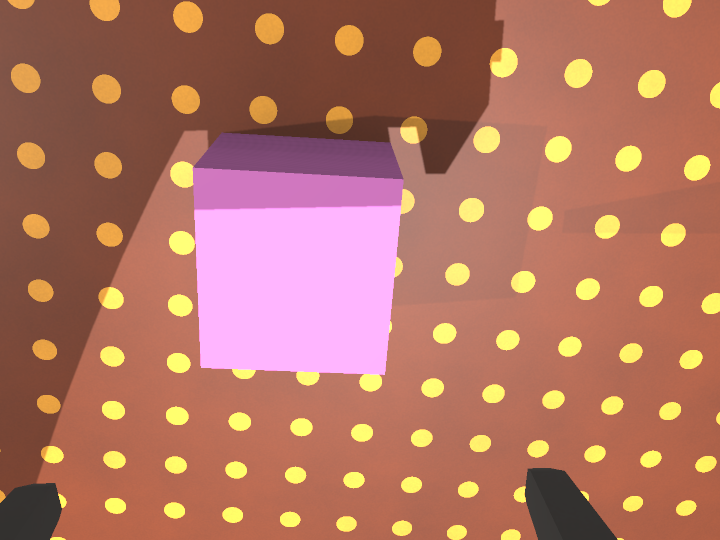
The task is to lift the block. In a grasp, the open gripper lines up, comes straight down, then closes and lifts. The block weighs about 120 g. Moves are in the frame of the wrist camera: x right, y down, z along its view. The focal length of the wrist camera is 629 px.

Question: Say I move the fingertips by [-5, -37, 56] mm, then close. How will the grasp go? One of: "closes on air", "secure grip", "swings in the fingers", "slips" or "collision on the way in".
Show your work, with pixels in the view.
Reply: Open fingertips: [139, 281] and [451, 274]
Their height above the table: 47 mm
Way in: clear.
Between the pads: nothing. They close 3 mm short of it.
Answer: closes on air
